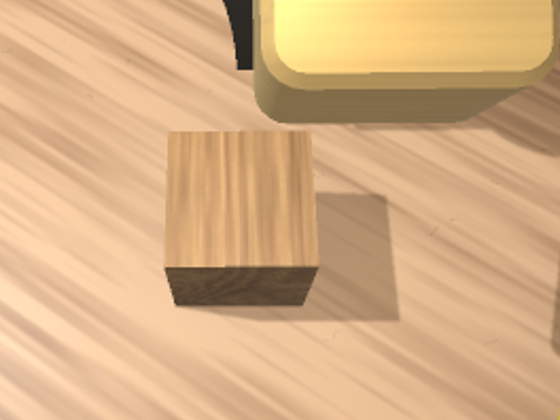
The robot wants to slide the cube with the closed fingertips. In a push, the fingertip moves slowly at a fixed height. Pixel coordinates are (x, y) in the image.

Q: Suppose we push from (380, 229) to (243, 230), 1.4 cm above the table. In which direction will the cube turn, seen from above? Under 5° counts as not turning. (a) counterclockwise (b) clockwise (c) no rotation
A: c
